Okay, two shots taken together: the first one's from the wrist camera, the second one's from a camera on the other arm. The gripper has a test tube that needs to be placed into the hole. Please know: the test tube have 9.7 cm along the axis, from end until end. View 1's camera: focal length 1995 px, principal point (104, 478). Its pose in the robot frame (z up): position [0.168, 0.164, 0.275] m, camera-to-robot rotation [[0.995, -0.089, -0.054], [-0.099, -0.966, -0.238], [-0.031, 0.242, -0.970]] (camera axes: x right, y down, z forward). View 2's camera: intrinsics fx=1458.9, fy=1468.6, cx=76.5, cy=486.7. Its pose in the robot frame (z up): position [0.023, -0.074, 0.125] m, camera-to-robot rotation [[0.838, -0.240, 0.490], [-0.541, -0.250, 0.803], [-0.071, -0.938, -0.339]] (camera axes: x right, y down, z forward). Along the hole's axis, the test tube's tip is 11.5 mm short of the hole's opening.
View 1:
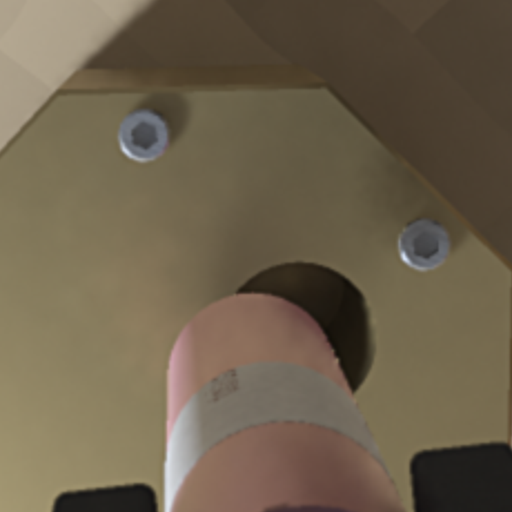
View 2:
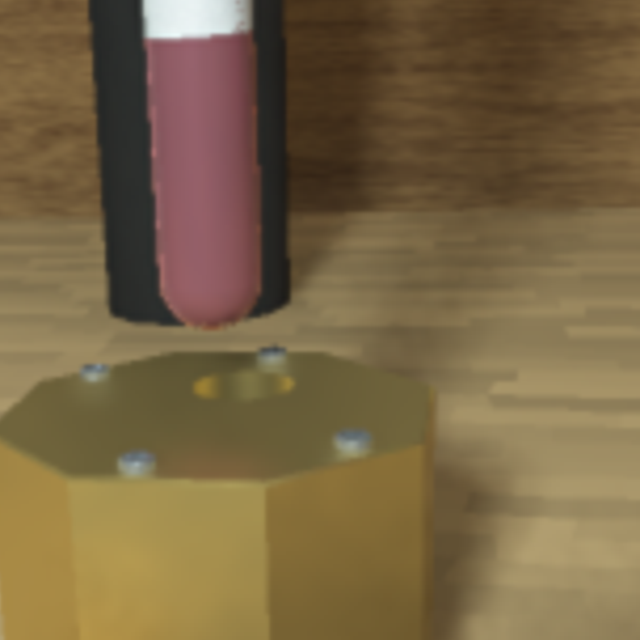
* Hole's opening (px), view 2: (243, 385)
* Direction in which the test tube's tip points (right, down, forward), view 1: [0.03, -0.23, 0.97]
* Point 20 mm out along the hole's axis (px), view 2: (239, 273)
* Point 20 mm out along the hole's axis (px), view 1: (309, 374)
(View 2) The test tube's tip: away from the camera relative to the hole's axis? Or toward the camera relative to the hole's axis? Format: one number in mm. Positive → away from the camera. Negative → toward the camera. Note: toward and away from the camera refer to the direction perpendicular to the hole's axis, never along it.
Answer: -3
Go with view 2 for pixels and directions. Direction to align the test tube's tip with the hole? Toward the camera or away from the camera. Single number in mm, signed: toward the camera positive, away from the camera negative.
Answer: -3
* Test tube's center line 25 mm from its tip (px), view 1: (258, 407)
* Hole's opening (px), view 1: (297, 340)
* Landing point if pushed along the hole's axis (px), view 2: (215, 392)
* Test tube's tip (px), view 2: (213, 328)
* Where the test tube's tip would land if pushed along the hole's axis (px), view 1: (244, 343)
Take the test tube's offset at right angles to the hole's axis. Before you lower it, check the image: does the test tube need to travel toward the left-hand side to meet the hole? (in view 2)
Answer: No
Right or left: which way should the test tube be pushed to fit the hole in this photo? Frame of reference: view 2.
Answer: It should be pushed to the right.
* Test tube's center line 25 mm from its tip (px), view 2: (206, 181)
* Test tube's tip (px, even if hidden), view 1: (248, 362)
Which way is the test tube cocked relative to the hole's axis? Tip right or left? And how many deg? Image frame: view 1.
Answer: 0°
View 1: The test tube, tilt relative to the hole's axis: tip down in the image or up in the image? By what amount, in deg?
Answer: 1° down
